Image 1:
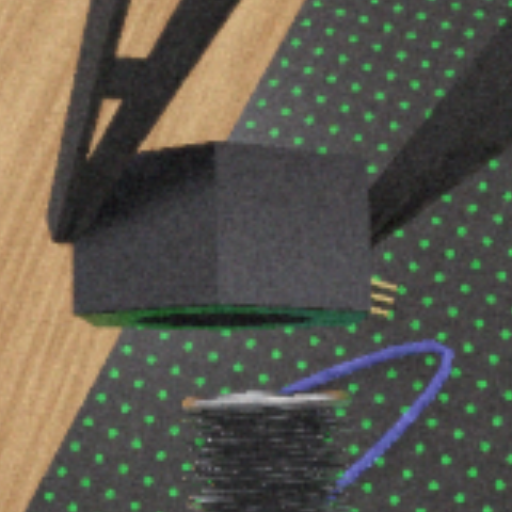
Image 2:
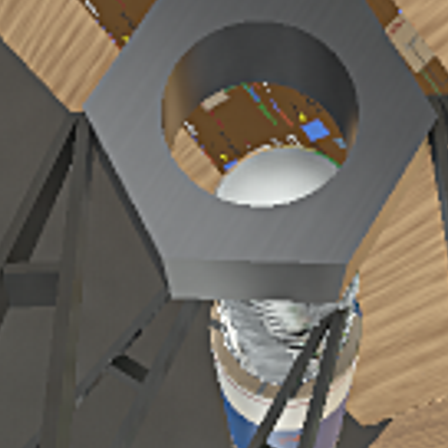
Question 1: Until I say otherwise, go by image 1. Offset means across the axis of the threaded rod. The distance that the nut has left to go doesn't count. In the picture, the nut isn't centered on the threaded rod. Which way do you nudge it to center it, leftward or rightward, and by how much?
Rightward, 5.3 mm

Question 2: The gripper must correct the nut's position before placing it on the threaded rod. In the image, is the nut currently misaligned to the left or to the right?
To the left

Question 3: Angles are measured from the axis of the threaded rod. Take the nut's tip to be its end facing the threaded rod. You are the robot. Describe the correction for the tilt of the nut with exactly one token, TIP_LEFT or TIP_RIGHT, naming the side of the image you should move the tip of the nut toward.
TIP_RIGHT

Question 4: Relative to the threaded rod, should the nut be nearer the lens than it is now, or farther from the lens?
Nearer

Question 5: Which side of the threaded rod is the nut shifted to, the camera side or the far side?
The far side, 1.6 mm.

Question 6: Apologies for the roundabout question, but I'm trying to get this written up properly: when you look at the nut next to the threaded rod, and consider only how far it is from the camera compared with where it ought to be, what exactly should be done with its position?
Move it closer to the camera
